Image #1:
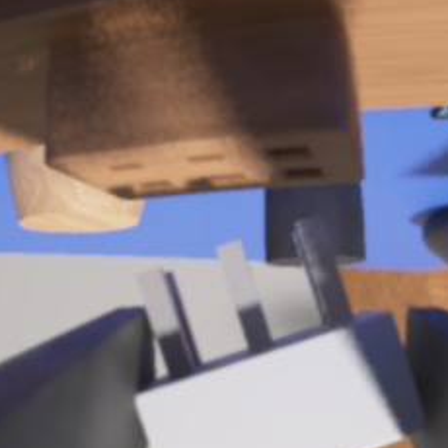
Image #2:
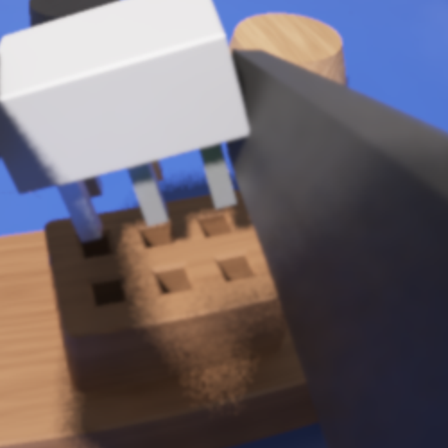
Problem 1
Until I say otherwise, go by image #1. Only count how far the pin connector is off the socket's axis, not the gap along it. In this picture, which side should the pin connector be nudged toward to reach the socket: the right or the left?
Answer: It should be nudged toward the left.
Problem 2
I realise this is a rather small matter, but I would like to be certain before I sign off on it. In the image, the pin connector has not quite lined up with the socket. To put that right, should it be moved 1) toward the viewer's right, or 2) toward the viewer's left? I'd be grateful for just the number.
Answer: 2
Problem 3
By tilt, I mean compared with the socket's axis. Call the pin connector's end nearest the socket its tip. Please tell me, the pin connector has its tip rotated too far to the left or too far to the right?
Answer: Too far to the left.
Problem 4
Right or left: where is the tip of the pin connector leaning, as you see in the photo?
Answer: left
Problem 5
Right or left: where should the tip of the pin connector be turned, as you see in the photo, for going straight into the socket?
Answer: right
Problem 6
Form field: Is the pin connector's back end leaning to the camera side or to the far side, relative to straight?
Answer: The back end leans 1.8° to the far side.
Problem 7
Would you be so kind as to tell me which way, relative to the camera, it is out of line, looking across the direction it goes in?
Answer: Away from the camera
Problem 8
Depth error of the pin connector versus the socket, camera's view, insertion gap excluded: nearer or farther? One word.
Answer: farther
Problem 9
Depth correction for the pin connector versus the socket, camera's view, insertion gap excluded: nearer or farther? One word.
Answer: nearer
